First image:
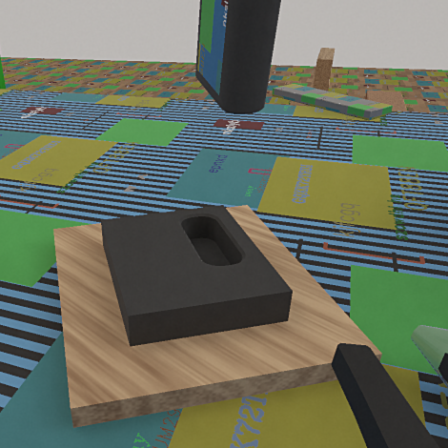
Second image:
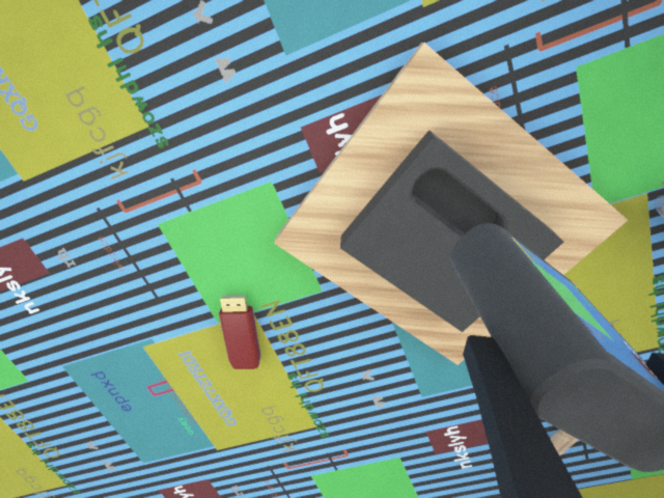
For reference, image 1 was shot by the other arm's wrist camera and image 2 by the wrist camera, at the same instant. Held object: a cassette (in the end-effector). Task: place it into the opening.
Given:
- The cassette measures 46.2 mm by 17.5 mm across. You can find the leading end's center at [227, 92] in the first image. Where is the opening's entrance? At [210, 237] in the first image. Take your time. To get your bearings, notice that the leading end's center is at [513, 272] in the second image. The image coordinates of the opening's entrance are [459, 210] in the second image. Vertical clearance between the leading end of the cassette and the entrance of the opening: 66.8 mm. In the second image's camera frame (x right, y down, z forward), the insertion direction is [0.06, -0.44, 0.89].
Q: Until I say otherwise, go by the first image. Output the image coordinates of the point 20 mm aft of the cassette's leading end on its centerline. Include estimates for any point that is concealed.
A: [232, 41]
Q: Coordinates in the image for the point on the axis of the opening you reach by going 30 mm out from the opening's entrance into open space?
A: [212, 178]
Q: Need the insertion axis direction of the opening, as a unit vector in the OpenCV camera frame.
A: [0.04, 0.86, 0.50]
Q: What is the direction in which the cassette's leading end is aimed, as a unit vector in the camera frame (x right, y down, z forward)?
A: [0.02, 0.78, 0.62]
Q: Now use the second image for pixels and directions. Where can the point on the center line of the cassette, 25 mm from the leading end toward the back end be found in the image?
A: [554, 329]
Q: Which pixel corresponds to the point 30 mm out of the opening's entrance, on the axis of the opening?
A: [475, 238]
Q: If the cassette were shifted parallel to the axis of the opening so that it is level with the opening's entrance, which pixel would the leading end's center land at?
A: [464, 198]
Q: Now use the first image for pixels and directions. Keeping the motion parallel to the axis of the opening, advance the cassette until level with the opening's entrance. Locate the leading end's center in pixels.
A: [219, 233]
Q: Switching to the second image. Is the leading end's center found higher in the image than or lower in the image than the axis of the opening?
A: higher
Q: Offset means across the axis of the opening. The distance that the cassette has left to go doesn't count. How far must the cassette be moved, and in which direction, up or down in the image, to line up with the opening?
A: 5.6 mm down
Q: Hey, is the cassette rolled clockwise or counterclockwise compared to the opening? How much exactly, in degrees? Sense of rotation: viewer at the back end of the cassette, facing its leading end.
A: 0.6 degrees clockwise
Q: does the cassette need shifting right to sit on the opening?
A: no
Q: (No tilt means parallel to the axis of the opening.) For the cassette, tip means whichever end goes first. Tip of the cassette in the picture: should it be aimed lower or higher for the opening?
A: lower
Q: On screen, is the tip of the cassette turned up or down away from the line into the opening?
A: up
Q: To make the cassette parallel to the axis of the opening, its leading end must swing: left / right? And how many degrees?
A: 6.5 degrees right
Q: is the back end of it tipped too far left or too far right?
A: right
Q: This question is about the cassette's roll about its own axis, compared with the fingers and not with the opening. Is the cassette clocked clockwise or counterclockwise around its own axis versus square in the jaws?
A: clockwise
